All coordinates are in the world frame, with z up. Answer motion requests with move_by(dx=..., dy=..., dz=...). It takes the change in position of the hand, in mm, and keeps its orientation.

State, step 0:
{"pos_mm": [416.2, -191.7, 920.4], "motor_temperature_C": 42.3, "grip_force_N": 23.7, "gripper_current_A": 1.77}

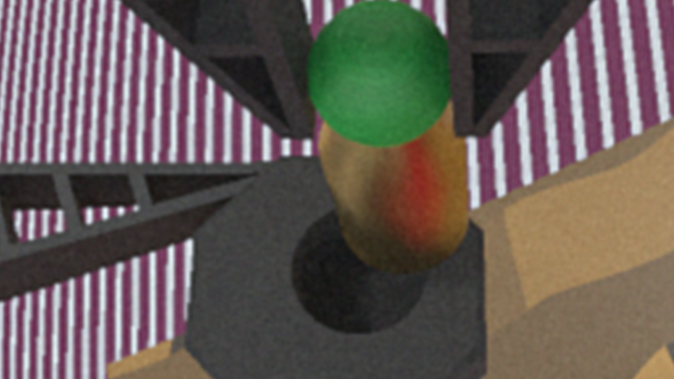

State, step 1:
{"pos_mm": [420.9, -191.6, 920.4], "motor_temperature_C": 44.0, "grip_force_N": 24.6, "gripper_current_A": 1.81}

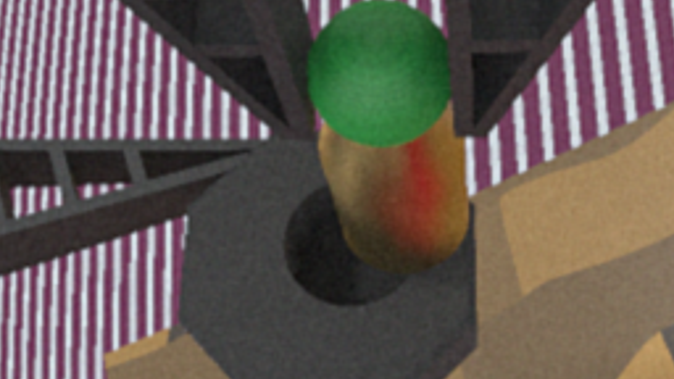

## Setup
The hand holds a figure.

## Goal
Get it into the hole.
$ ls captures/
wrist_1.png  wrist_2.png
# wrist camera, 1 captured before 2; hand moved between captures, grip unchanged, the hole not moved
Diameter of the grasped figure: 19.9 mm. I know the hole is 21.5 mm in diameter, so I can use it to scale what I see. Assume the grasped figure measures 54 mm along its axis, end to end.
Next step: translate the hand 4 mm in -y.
move_by(dx=0.0, dy=-4.0, dz=0.0)
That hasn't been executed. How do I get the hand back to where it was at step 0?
move_by(dx=-4.7, dy=-0.1, dz=0.0)
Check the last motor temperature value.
44.0 C
